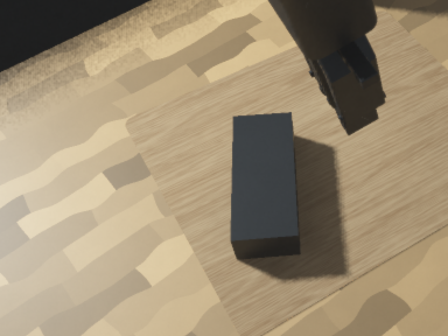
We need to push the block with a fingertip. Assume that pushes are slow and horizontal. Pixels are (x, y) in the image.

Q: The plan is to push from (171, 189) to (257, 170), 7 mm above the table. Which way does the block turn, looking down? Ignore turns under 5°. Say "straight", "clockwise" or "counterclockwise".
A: clockwise

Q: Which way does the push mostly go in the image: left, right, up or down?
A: right
